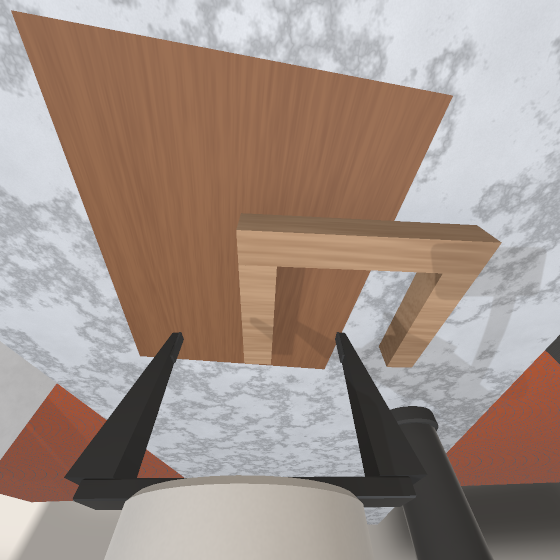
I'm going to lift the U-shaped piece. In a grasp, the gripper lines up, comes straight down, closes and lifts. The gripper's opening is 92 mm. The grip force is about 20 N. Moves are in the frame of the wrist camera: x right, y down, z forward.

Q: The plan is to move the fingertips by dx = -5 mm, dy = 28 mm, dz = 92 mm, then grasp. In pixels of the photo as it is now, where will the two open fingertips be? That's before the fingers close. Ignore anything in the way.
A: [215, 342] and [308, 342]

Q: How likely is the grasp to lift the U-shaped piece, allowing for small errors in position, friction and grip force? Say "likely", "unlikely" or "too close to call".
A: likely

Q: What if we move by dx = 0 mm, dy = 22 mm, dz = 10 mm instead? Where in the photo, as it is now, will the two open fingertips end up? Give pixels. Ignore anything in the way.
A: [189, 366] and [332, 365]

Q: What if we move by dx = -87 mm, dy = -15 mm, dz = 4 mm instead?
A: [44, 309] and [194, 310]
